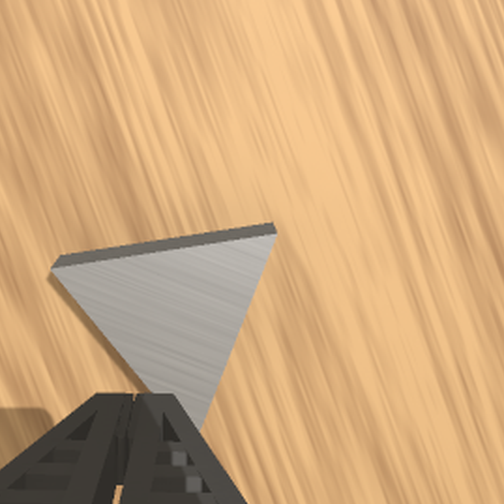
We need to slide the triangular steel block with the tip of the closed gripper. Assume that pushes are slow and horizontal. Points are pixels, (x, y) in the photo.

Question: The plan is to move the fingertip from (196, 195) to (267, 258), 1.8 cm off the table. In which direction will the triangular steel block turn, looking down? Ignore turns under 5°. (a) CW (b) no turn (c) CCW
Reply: a
